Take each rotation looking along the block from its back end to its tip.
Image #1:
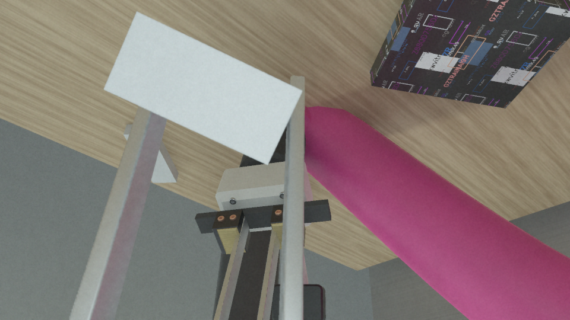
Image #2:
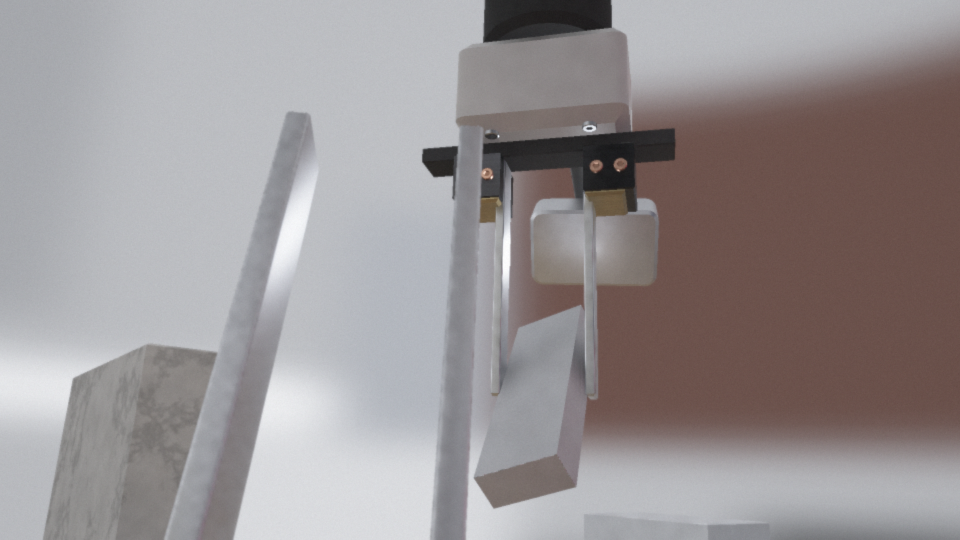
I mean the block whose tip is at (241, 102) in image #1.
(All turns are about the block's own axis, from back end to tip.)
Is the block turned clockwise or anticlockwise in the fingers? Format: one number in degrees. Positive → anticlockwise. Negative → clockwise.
-20.9

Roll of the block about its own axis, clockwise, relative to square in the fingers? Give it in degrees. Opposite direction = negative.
20.9
